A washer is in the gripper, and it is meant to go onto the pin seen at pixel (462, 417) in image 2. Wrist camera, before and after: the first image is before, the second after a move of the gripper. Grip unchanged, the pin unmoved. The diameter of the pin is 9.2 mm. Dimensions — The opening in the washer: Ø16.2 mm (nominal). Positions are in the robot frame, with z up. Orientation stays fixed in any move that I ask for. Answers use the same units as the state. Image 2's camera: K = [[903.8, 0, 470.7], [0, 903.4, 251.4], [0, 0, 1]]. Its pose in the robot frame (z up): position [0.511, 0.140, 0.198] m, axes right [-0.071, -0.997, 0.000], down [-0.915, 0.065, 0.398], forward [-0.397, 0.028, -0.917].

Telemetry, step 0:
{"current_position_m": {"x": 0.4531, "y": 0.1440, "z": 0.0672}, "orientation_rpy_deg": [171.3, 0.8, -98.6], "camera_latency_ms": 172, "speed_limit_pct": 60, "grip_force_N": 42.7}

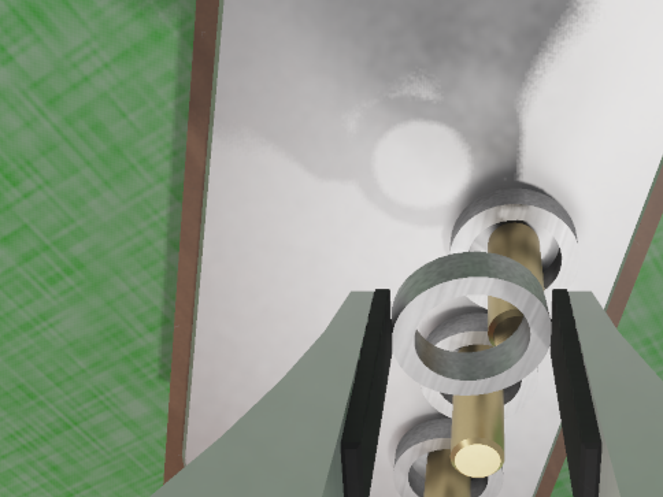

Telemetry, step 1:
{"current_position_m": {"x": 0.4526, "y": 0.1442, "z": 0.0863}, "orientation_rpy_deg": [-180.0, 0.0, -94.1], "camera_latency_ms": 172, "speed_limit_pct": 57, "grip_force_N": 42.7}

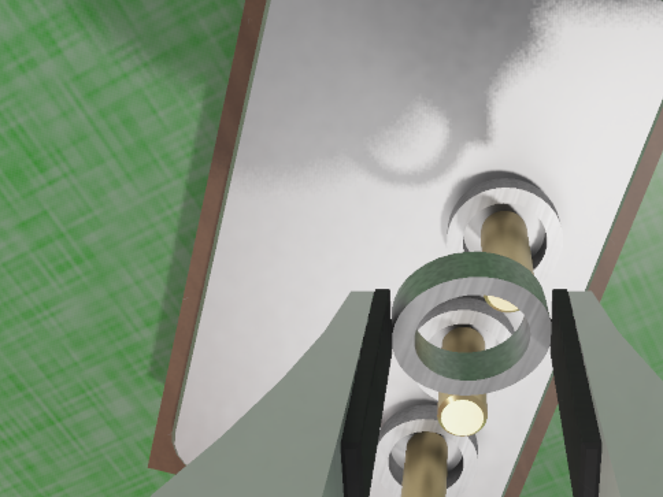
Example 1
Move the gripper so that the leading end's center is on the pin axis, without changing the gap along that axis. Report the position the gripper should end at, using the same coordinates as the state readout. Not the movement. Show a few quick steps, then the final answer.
Now at {"x": 0.4526, "y": 0.1442, "z": 0.0863}
Move by {"x": -0.0329, "y": 0.0036, "z": 0.0000}
x: 0.4526 - 0.0329 = 0.4197
y: 0.1442 + 0.0036 = 0.1478
z: 0.0863 + 0.0000 = 0.0863
=> {"x": 0.4197, "y": 0.1478, "z": 0.0863}
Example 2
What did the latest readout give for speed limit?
57%
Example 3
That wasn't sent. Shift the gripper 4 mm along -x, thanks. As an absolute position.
{"x": 0.4486, "y": 0.1442, "z": 0.0863}
